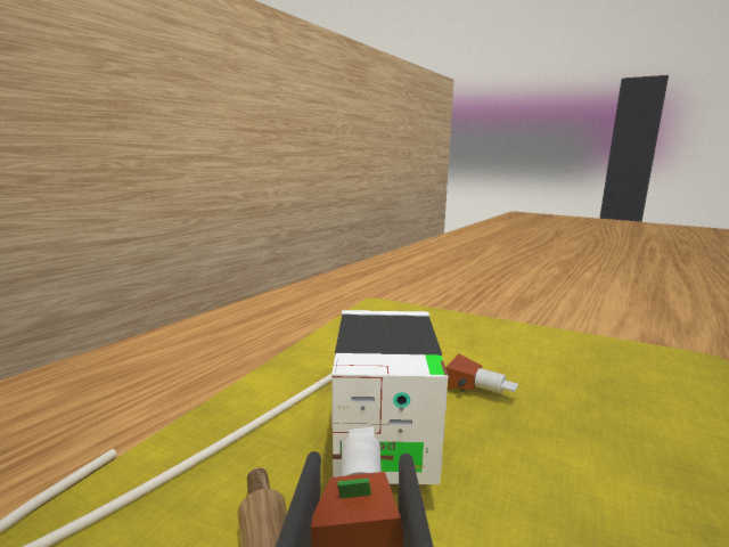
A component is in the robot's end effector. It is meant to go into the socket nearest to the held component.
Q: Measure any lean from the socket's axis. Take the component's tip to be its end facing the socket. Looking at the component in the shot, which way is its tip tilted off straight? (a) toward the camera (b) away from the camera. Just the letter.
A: a
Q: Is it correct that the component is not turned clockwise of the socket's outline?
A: Yes
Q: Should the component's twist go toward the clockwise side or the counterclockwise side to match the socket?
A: clockwise
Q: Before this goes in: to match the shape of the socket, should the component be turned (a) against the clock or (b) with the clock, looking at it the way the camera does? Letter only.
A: b
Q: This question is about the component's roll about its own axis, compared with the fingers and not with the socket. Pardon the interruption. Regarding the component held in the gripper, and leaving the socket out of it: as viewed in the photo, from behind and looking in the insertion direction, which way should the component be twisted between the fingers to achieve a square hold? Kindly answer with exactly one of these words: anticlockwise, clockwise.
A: clockwise
